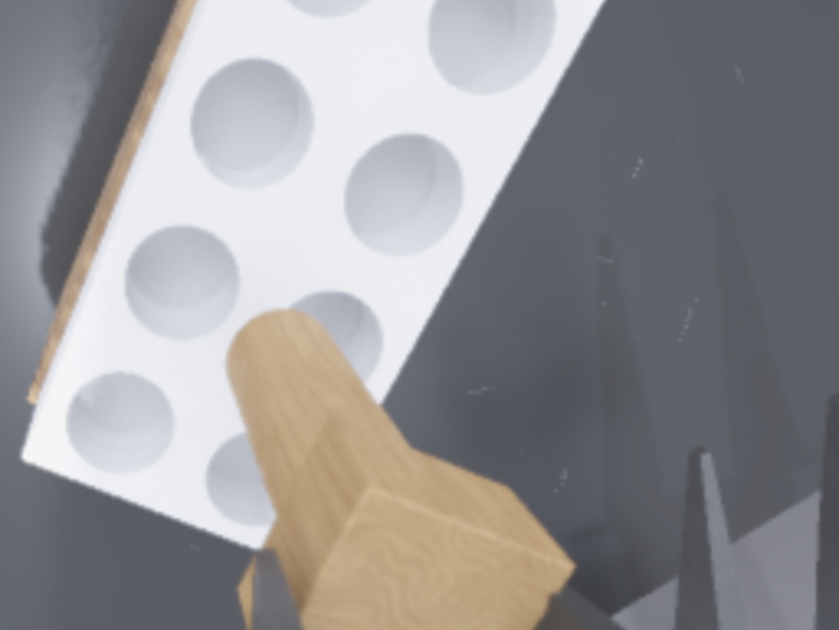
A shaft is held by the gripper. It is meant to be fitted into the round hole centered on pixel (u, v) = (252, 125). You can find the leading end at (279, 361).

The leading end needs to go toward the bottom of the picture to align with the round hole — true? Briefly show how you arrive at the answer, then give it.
Leading end at (279, 361), round hole at (252, 125)
Gap along the axis ≈ 11.2 mm
Pushed straight in, it lands at (274, 348)
Its miss has a component of 222.6 px toward the bottom of the picture
Scale that way ≈ 3.92 px/mm
Offset = 222.6 / 3.92 = 56.8 mm
Final answer: No
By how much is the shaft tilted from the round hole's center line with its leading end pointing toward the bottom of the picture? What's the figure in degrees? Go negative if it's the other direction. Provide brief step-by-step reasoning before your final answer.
Leading end at (279, 361)
50 mm back along its center line: (315, 431)
If it were straight, that would be at (303, 432)
The difference has a component of 0.7 px toward the top of the picture
At about 4.29 px/mm, that's 0.7 / 4.29 = 0.2 mm
Its rear end leans asin(0.2 / 50) = 0° that way
Final answer: 0
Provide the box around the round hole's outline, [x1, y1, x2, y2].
[190, 57, 314, 189]
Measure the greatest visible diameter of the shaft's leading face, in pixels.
101 px
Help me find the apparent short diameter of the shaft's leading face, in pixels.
93 px
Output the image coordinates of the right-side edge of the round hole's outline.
(314, 125)
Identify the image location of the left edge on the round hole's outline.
(189, 125)
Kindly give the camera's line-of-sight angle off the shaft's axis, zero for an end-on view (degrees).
20°
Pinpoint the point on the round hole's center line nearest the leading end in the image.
(256, 130)
